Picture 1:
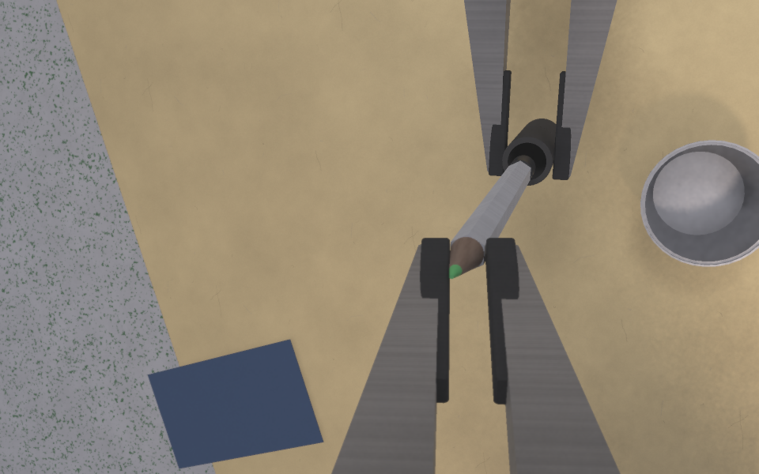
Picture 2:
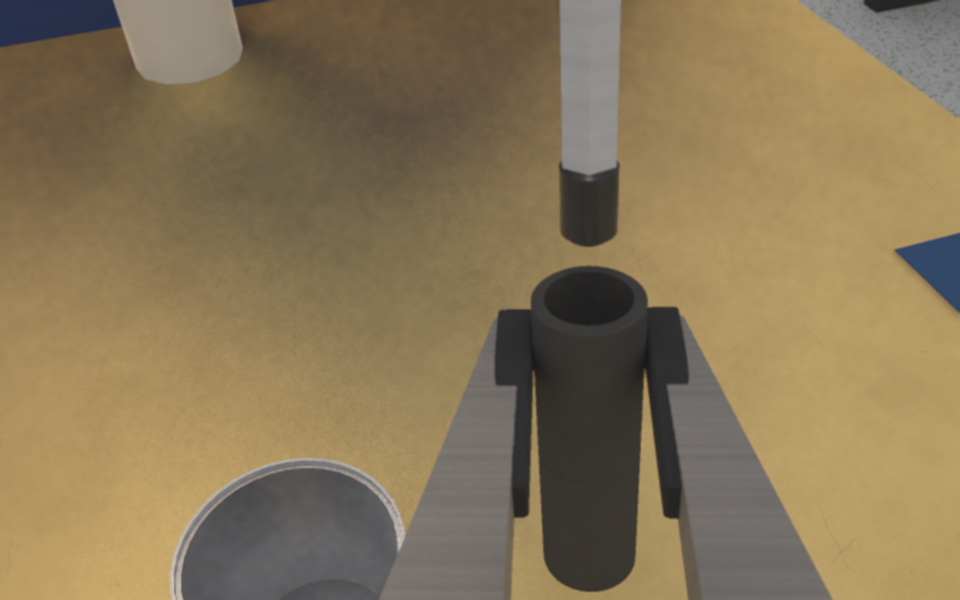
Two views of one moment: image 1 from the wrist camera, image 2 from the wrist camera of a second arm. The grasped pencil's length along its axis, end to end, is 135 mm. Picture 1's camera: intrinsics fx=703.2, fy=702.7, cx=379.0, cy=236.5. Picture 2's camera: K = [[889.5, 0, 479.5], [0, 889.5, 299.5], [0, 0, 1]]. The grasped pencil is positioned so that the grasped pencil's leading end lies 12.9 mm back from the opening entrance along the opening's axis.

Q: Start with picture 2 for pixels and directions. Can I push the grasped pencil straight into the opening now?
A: Yes. It's lined up and straight, so guide it straight in.
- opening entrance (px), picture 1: (526, 161)
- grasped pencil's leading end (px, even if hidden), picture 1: (523, 166)
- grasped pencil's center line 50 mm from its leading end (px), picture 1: (505, 193)
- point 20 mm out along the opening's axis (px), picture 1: (521, 170)
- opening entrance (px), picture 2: (588, 297)
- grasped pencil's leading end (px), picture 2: (588, 234)
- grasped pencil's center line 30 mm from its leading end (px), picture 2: (589, 56)
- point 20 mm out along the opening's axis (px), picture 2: (588, 196)
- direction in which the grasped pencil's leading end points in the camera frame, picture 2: [0.07, 0.80, 0.59]
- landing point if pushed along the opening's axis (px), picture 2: (588, 298)
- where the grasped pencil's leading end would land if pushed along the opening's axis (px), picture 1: (526, 161)
